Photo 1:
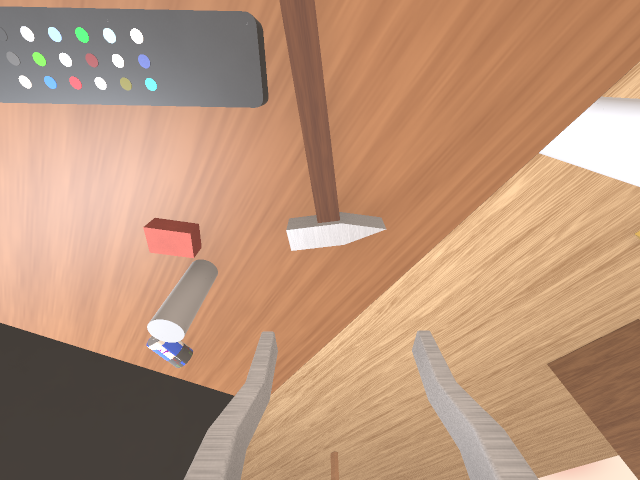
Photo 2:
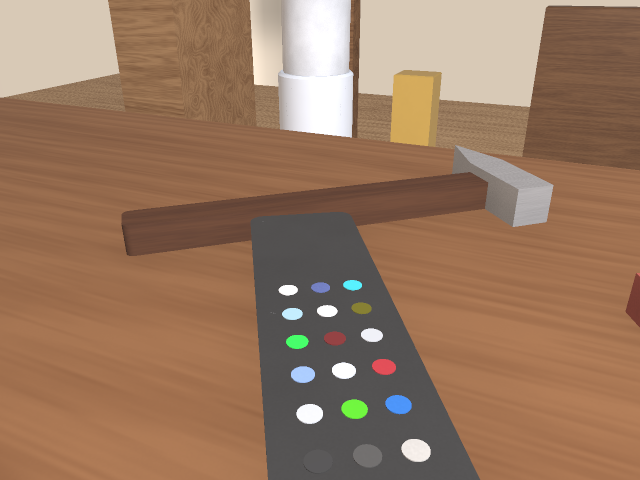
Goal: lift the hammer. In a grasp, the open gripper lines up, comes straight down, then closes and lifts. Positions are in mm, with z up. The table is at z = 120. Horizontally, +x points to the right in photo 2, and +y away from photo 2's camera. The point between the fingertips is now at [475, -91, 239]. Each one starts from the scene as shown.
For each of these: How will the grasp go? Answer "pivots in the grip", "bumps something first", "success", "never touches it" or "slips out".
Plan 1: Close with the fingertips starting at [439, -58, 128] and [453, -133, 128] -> success
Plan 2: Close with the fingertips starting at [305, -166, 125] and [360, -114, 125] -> bumps something first
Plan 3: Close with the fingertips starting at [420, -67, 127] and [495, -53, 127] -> success
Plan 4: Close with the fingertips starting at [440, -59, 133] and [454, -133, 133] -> success
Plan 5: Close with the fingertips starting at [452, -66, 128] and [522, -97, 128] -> bumps something first
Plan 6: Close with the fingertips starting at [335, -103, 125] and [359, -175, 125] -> bumps something first
